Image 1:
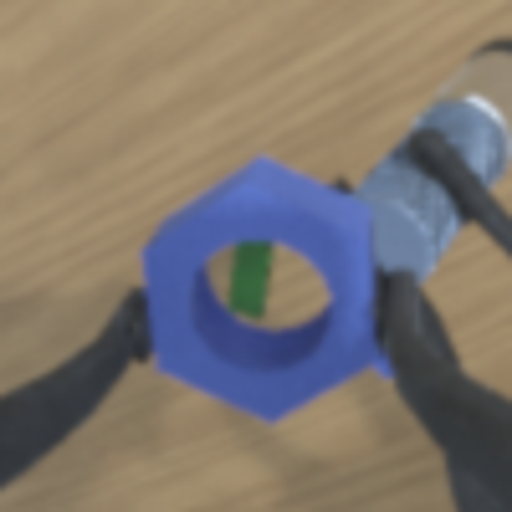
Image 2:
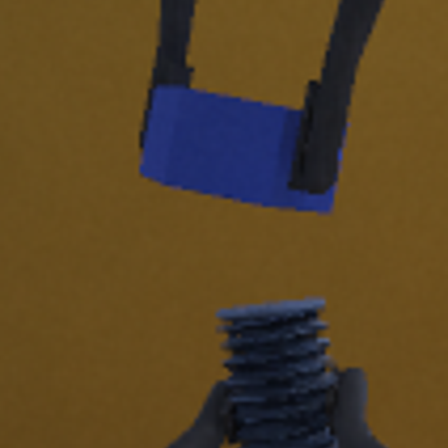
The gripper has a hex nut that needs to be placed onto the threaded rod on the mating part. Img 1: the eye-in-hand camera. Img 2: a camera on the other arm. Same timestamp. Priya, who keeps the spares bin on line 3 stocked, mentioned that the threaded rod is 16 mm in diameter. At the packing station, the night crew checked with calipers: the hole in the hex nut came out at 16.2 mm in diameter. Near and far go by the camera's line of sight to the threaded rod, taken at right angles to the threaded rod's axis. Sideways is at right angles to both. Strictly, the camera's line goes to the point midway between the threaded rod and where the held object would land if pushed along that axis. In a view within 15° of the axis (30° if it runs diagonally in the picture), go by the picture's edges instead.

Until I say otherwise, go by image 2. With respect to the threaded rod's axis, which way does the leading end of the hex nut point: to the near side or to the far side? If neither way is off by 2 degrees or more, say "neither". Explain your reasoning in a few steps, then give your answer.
If it were straight, the hex nut would be seen about 94° from end-on
It's seen about 87° from end-on
Its tail end leans 94 - 87 = 7° to the near side, so its leading end points to the far side
=> far side

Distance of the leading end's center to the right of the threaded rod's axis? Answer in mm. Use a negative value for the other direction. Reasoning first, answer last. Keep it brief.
Leading end at (232, 194), threaded rod at (270, 304)
Gap along the axis ≈ 16.4 mm
Pushed straight on, it lands at (245, 305)
Its miss has a component of 24.2 px left
Scale that way ≈ 7.01 px/mm
Offset = 24.2 / 7.01 = 3.5 mm
=> -3.5

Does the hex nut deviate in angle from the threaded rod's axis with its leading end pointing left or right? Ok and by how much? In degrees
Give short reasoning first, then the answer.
Leading end at (232, 194)
10 mm back along its center line: (245, 127)
If it were straight, that would be at (225, 127)
The difference has a component of 19.9 px right
At about 6.73 px/mm, that's 19.9 / 6.73 = 3.0 mm
Its tail end leans asin(3.0 / 10) = 17° that way, so its leading end points left
=> 17 degrees left

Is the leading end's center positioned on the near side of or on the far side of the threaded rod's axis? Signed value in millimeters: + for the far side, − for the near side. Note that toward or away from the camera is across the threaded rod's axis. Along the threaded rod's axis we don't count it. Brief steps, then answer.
Image 2: leading end at (232, 194), threaded rod at (270, 304)
Image 1: leading end at (272, 269), threaded rod at (376, 248)
Let g be the gap along the axis, d the offset away from image 2's camera, and s the offset to the right in image 2
s ≈ -3.4 mm
In image 2 it looks 16.7 mm out along the axis: 1.0 g + 0.04 d = 16.7
In image 1 it looks -8.4 mm across the axis (right is positive): -0.99 d + 0.17 s = -8.4
Solving: g = 16.4 mm, d = 7.9 mm
=> 7.9
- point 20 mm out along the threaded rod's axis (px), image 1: (323, 314)
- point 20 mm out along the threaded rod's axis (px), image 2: (253, 162)
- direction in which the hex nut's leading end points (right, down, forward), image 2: [-0.19, 0.98, -0.09]
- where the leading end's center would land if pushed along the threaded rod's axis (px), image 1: (321, 220)

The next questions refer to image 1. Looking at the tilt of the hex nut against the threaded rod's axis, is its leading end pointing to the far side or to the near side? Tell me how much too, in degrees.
16 degrees to the far side

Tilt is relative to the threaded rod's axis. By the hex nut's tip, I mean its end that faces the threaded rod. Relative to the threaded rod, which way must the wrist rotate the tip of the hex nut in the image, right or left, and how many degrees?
Right, 9 degrees

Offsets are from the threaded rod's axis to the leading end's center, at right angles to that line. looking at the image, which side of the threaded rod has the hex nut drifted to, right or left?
left

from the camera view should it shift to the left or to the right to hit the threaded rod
to the right
